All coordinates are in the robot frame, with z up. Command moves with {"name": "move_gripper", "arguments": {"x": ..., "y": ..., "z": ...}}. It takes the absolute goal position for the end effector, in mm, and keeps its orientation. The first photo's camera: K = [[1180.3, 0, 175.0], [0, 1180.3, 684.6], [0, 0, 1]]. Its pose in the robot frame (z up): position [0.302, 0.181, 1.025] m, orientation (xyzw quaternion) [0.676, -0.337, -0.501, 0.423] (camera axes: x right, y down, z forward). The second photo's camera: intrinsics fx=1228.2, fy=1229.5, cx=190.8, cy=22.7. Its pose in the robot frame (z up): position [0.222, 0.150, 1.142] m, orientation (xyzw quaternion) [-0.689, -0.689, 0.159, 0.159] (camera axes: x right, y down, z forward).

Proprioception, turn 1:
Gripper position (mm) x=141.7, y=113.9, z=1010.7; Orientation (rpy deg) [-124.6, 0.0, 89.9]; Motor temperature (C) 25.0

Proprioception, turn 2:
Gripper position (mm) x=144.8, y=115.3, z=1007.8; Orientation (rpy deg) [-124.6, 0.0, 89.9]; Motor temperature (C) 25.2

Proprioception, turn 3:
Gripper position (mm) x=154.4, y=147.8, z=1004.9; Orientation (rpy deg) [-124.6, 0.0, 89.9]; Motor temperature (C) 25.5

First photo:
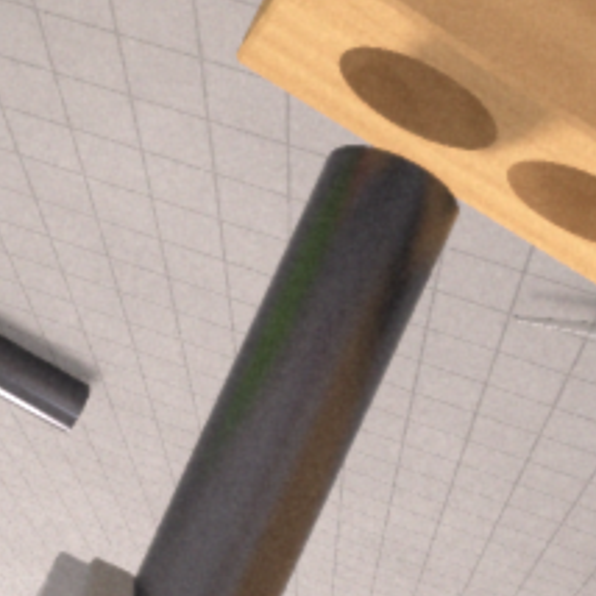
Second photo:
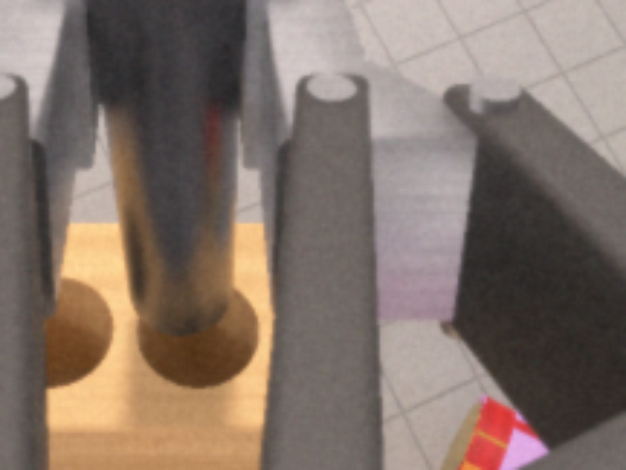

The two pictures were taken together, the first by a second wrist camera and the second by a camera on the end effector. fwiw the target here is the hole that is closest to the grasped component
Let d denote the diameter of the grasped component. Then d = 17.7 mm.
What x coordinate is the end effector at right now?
154.4
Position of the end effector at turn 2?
x=144.8, y=115.3, z=1007.8
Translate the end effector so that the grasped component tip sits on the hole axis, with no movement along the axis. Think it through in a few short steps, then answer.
Now at x=154.4, y=147.8, z=1004.9
Move by x=3.4, y=2.9, z=1.0
x: 154.4 + 3.4 = 157.8
y: 147.8 + 2.9 = 150.7
z: 1004.9 + 1.0 = 1005.9
Answer: {"name": "move_gripper", "arguments": {"x": 157.8, "y": 150.7, "z": 1005.9}}
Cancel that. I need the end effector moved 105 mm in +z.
{"name": "move_gripper", "arguments": {"x": 154.4, "y": 147.8, "z": 1109.9}}
